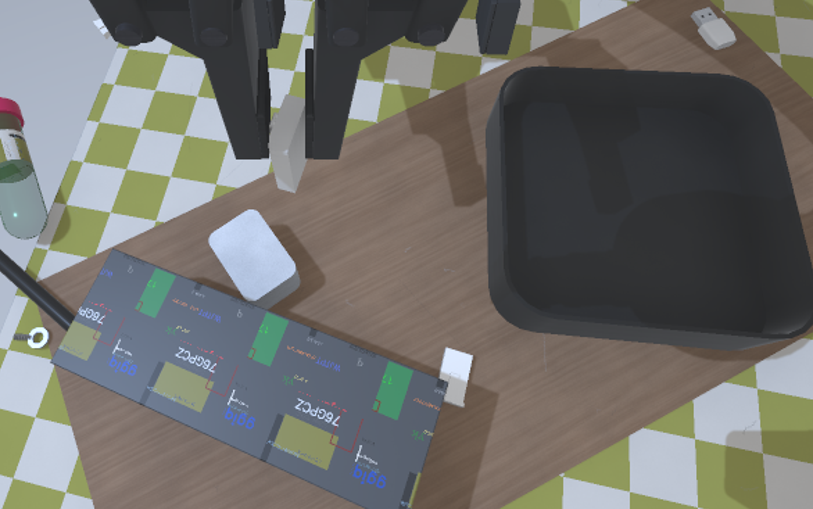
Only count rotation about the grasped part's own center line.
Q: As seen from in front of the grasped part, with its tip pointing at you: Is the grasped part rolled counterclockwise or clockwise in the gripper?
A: Counterclockwise
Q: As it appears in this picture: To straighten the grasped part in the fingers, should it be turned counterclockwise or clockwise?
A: Counterclockwise
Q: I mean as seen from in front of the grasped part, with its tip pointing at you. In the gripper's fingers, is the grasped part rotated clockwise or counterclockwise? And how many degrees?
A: 18.0° counterclockwise
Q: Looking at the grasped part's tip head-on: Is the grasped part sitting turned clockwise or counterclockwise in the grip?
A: Counterclockwise
